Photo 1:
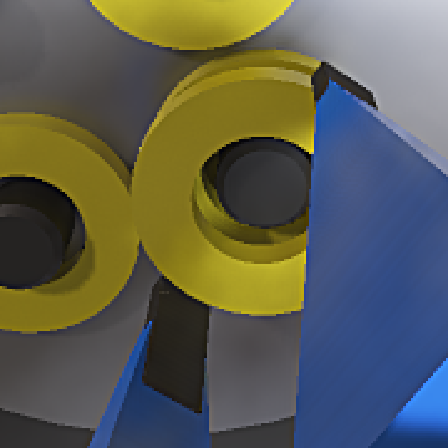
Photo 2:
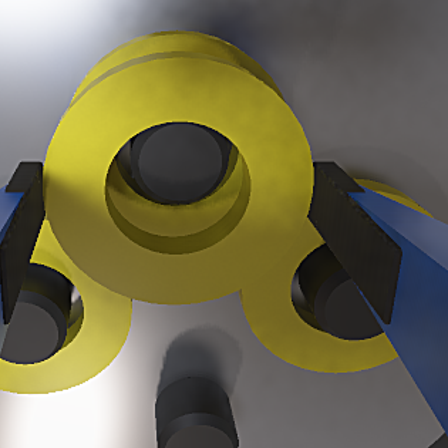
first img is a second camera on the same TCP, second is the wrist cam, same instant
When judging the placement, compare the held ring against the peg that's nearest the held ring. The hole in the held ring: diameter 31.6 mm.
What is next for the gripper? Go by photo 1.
It's lined up and straight, so push it straight on.
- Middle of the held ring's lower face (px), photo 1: [261, 185]
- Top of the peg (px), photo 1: [265, 188]
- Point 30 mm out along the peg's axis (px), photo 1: [266, 263]
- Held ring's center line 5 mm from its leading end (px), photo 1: [261, 196]
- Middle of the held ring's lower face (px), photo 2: [174, 176]
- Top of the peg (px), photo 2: [180, 163]
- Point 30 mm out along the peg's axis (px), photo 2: [198, 230]
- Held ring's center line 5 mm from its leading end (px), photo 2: [176, 185]
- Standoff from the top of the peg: 3 mm
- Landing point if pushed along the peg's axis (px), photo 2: [173, 171]
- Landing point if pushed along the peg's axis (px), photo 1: [261, 179]
